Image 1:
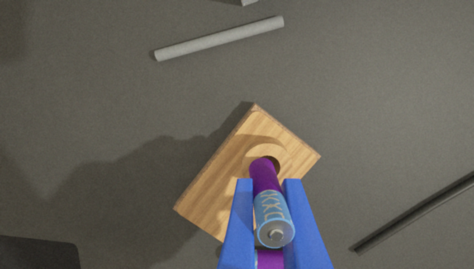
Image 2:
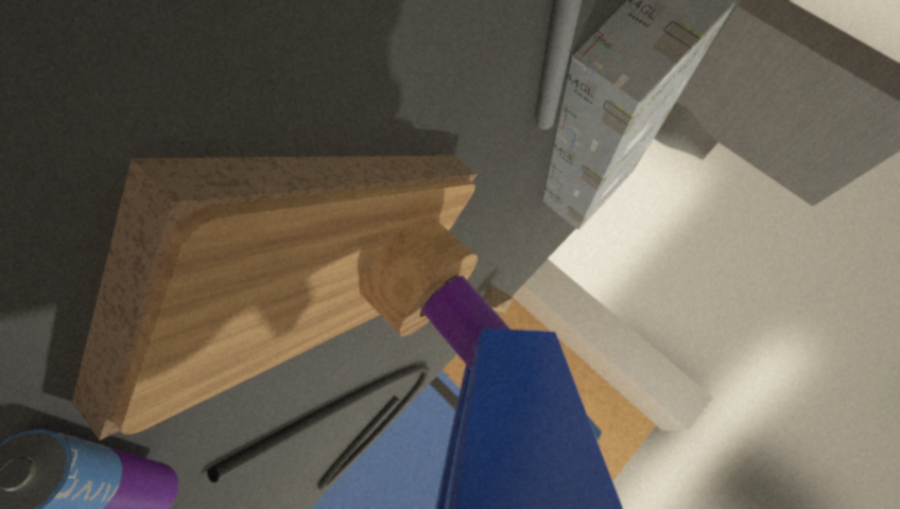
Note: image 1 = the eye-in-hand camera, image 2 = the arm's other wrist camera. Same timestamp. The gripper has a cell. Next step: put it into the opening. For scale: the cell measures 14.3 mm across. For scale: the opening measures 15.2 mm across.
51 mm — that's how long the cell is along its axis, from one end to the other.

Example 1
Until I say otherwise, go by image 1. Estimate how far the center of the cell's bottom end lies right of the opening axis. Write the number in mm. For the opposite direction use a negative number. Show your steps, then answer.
Tip at [261, 169], opening at [267, 168]
Gap along the axis ≈ 0.8 mm
Pushed straight in, it lands at [261, 168]
Its miss has a component of 5.9 px left
Scale that way ≈ 1.77 px/mm
Offset = 5.9 / 1.77 = 3.3 mm
Final answer: -3.3

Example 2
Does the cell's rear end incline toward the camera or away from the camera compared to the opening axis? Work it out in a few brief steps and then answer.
If it were straight, the cell would be seen about 24° from end-on
It's seen about 29° from end-on
Its rear end leans 29 - 24 = 5° away from the camera, so its tip points toward the camera
Final answer: away

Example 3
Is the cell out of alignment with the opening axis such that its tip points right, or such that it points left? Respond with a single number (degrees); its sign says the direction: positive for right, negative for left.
-1
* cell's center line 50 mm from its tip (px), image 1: [276, 234]
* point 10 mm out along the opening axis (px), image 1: [268, 175]
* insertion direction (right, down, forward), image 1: [0.00, -0.26, 0.97]
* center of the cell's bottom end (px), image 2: [442, 293]
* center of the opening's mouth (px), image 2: [440, 295]
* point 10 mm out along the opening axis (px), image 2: [467, 321]
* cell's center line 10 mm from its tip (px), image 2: [467, 322]
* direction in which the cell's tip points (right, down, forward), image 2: [-0.65, -0.72, 0.25]
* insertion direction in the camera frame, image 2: [-0.72, -0.65, 0.25]
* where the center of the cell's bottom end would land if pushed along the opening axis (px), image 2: [440, 291]
